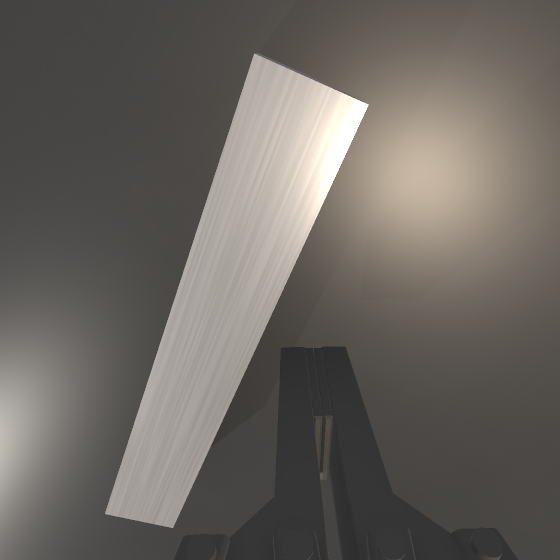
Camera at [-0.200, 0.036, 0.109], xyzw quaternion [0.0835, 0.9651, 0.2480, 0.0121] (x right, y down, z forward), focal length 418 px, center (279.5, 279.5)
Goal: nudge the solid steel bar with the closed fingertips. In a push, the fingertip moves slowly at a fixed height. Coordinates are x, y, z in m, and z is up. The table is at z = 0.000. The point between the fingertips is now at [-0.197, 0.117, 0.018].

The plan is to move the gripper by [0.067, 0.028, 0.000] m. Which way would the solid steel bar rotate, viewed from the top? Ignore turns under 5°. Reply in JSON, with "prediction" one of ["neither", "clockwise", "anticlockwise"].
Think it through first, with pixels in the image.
The push goes from [312, 377] to [120, 471].
In the image, it goes mostly left.
The center of mass is at [207, 337]. Projected to the push's height, it's at [203, 351].
The push's line passes below the center of mass.
Pushing left, below the center of mass, turns it clockwise.
Answer: {"prediction": "clockwise"}

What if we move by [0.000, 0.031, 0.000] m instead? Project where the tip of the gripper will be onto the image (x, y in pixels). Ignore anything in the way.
[324, 450]
